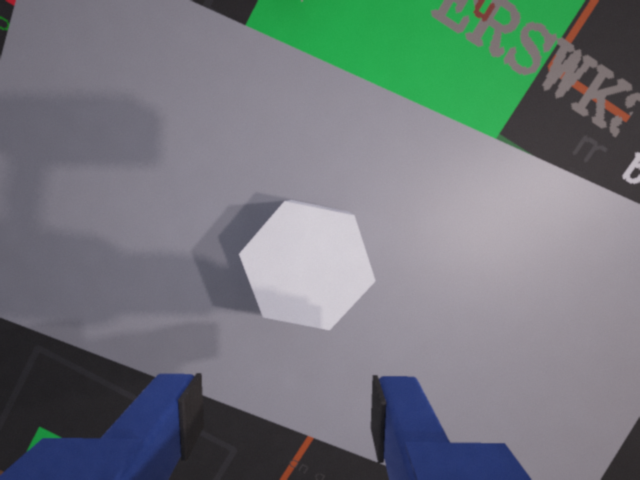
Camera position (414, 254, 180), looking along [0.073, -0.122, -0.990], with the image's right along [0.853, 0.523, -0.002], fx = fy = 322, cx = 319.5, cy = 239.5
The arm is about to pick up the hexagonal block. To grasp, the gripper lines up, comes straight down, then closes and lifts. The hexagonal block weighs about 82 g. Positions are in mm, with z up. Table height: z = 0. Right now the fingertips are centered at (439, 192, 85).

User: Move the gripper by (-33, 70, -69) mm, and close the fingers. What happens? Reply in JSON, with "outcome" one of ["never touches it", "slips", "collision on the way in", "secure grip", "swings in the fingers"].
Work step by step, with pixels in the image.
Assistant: Open fingertips: (262, 171) and (369, 172)
Their height above the table: 16 mm
Way in: clear.
Between the pads: nothing. They close 5 mm to the side of it.
Answer: {"outcome": "never touches it"}
